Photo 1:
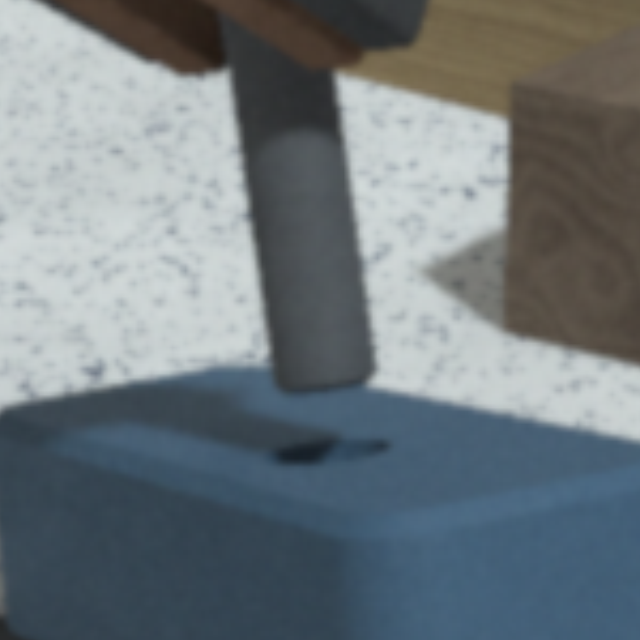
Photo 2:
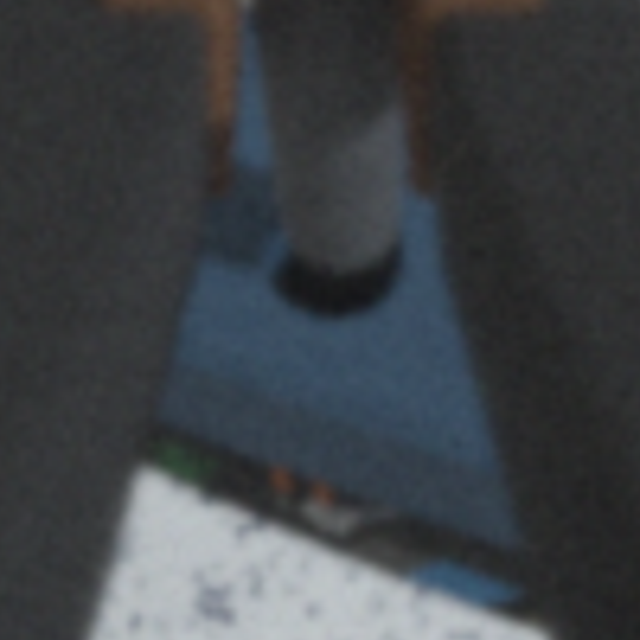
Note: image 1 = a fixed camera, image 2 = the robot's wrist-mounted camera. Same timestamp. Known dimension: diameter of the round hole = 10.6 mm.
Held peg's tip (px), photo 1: (326,386)
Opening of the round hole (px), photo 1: (326,451)
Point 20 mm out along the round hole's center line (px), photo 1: (298,206)
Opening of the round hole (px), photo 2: (333,254)
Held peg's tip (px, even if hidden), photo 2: (341,220)
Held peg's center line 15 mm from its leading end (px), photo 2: (332,121)
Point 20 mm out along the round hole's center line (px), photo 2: (335,130)
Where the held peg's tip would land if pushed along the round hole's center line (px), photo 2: (340,250)
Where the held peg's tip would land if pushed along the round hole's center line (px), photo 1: (334,451)
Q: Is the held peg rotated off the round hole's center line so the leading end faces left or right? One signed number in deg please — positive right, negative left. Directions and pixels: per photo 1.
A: 2
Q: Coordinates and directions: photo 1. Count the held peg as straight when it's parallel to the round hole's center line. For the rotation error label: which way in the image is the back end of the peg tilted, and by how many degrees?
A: Left, 2°
